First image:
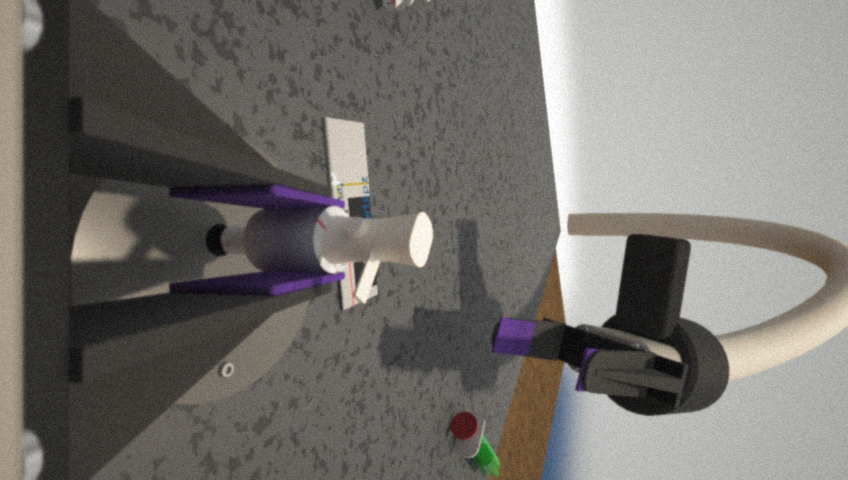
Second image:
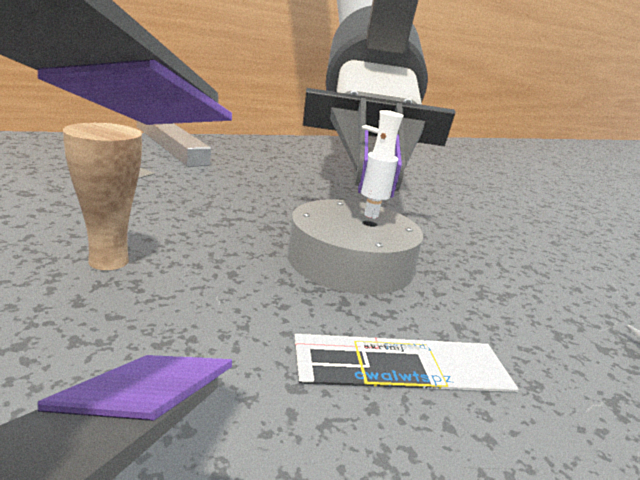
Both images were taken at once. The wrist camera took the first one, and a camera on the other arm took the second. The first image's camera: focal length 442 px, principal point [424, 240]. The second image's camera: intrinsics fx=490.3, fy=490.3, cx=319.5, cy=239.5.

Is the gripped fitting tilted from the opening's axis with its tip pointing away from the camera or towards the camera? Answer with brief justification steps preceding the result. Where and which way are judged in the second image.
If it were straight, the gripped fitting would be seen about 70° from end-on
It's seen about 68° from end-on
Its tail end leans 70 - 68 = 2° towards the camera, so its tip points away from the camera
So: Away
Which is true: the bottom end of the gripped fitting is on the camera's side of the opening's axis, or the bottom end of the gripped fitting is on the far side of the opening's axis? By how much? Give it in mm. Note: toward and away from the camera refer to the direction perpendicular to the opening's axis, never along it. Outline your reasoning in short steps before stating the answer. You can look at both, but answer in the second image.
The second image: tip at [371, 215], opening at [369, 223]
The first image: tip at [232, 240], opening at [220, 240]
Let g be the gap along the axis, d the offset away from the second image's camera, and s the offset to the right in the second image
s ≈ 0.0 mm
In the second image it looks 4.6 mm out along the axis: 0.93 g + 0.36 d = 4.6
In the first image it looks 2.9 mm out along the axis: 0.62 g - 0.78 d + 0.1 s = 2.9
Solving: g = 4.9 mm, d = 0.2 mm
So: 0.2 mm to the far side
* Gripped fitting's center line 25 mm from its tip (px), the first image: [307, 239]
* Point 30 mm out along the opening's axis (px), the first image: [305, 240]
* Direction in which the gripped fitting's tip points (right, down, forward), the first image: [-0.90, 0.00, 0.43]
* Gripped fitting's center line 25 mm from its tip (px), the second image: [379, 172]
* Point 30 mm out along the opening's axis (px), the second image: [379, 171]
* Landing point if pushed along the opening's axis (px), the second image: [369, 223]
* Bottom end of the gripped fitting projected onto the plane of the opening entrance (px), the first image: [220, 240]
